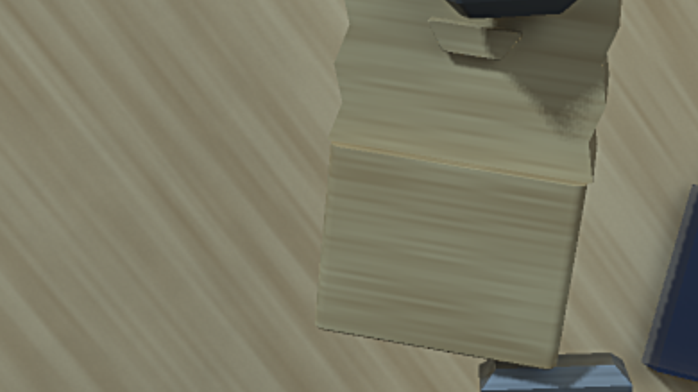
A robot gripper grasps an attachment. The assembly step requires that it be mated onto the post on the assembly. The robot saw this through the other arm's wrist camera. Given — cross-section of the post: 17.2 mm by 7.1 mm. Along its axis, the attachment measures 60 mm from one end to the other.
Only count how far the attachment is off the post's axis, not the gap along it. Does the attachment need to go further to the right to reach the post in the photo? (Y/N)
Y
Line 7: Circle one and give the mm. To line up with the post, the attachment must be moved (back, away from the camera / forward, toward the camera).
Forward, toward the camera, 4 mm
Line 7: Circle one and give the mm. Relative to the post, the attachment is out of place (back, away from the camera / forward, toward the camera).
Back, away from the camera, 4 mm
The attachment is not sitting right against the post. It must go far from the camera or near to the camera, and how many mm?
Near to the camera, by 4 mm.
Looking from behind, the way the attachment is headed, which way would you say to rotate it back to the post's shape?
Counterclockwise.
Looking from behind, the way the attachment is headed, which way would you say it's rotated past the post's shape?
Clockwise.
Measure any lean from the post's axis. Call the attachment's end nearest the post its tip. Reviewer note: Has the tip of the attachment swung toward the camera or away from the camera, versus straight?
The tip has swung 5° away from the camera.
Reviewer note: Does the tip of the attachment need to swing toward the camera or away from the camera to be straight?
The tip needs to swing 5° toward the camera.
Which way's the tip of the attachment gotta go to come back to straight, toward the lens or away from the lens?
Toward
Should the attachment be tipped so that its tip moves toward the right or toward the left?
Its tip should move toward the right.
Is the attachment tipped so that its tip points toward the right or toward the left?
Its tip points toward the left.
